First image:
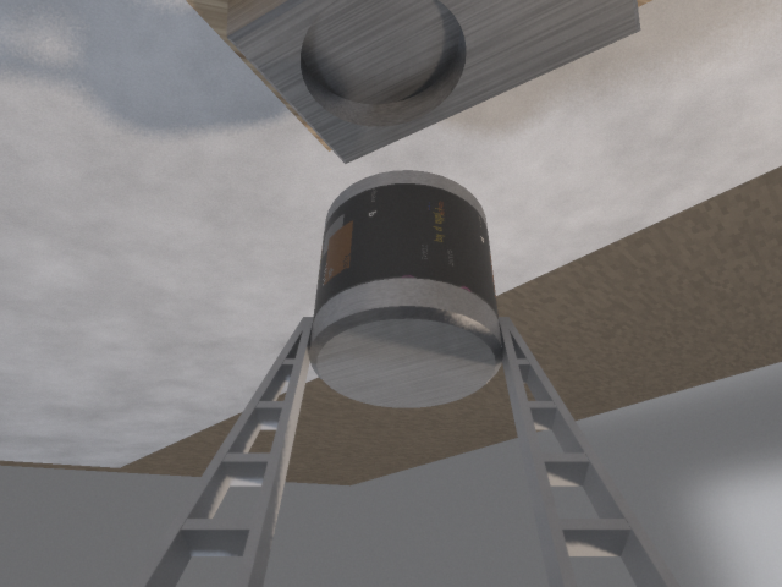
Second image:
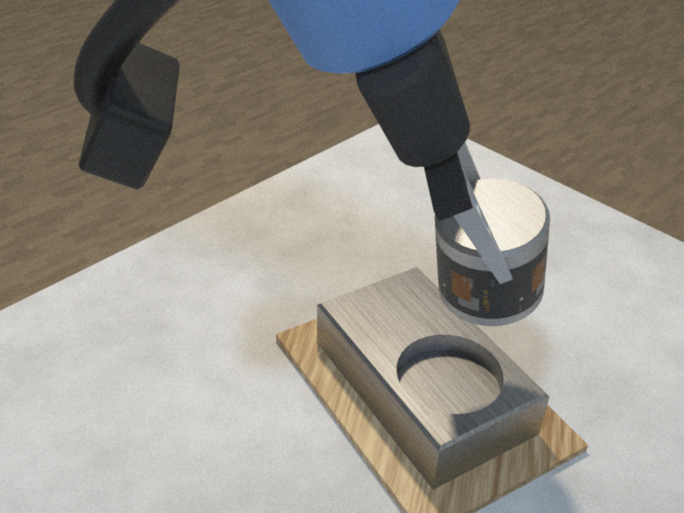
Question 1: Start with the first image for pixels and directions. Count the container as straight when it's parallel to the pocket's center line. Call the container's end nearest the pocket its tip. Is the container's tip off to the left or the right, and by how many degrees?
The right, 6°

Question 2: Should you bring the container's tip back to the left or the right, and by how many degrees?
The left, 6°

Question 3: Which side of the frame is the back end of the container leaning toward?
Left

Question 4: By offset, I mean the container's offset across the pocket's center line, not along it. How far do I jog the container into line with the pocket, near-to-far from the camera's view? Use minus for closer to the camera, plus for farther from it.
-13.3 mm

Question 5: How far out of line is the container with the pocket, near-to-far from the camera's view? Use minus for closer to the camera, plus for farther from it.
+13.3 mm

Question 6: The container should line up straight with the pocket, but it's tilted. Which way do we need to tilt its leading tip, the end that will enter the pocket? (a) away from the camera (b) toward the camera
b
